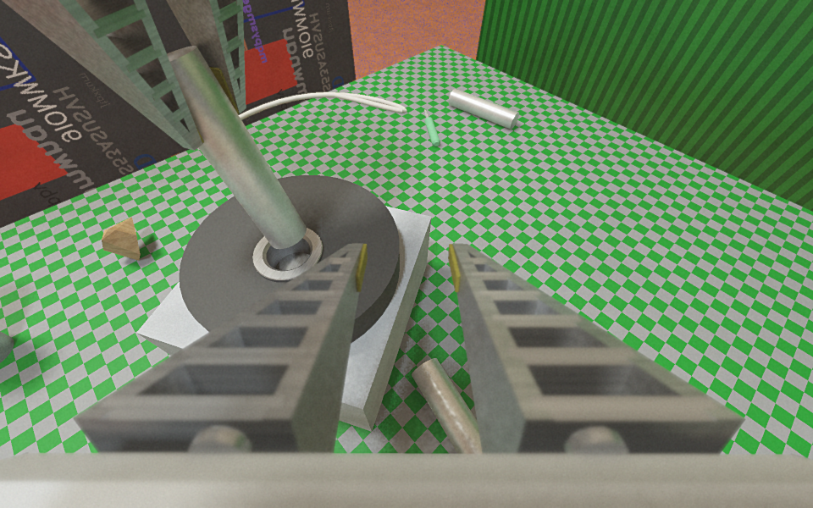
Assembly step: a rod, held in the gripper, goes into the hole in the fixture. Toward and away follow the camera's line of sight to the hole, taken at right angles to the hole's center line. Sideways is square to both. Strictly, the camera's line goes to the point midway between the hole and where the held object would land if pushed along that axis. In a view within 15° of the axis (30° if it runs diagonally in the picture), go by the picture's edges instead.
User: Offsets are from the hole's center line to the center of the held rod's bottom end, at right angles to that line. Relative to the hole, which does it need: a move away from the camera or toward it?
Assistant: away

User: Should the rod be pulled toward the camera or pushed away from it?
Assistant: pushed

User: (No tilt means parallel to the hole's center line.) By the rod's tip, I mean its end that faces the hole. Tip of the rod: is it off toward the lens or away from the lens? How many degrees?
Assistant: Toward the lens, 13°

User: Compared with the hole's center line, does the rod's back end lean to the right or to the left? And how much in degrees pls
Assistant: 9 deg left

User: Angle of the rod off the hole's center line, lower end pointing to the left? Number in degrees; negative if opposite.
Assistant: -9
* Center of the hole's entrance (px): (287, 250)
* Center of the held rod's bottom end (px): (288, 235)
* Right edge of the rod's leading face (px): (305, 226)
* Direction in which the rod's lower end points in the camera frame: [0.23, 0.67, 0.70]
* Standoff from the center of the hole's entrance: 13.4 mm
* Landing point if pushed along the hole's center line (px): (295, 251)
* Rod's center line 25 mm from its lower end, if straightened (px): (273, 198)
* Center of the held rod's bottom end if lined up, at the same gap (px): (280, 234)
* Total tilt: 16 deg
